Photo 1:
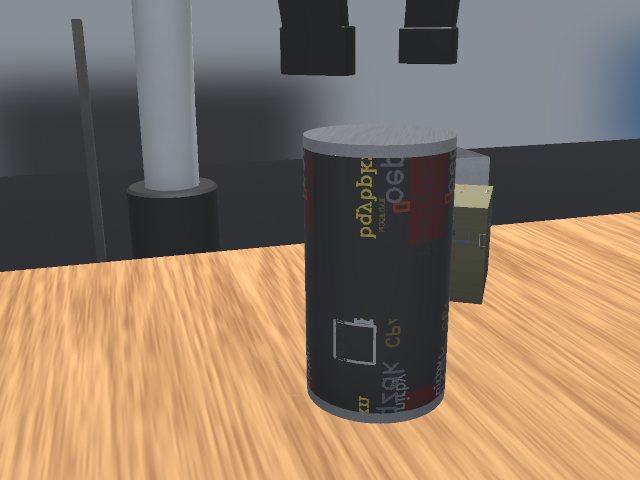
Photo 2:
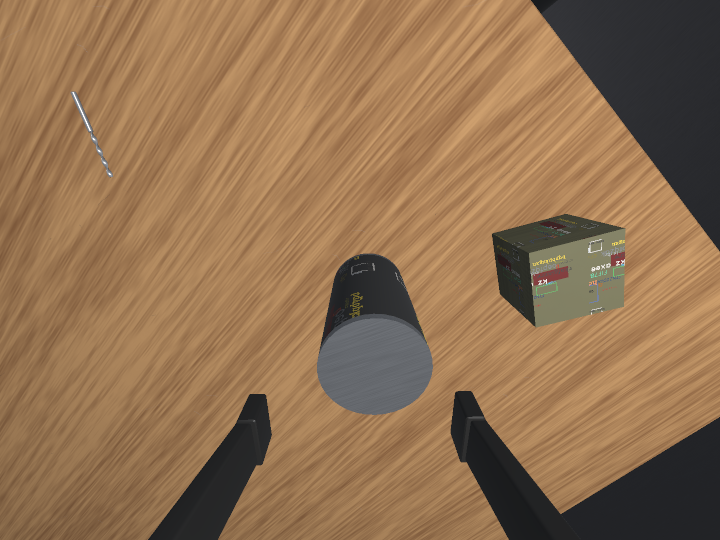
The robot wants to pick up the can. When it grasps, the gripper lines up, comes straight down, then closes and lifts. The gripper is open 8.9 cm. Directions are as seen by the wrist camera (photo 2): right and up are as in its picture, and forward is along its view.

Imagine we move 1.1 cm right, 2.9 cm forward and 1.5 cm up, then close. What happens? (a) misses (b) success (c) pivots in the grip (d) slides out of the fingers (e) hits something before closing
b

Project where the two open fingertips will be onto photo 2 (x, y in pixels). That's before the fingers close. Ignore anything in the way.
(303, 364) and (456, 362)

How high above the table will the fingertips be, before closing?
11.7 cm

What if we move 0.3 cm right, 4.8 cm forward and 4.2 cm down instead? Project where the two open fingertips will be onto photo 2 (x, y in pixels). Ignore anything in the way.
(296, 443) and (434, 441)

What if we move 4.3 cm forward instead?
(290, 382) and (431, 380)

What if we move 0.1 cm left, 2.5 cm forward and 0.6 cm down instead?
(281, 403) and (437, 401)

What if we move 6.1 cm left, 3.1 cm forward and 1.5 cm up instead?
(181, 364) and (333, 363)

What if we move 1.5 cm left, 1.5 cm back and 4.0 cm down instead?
(224, 524) and (429, 521)

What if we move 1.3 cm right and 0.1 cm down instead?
(296, 417) and (478, 415)

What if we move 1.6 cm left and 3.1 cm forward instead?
(257, 389) and (408, 387)
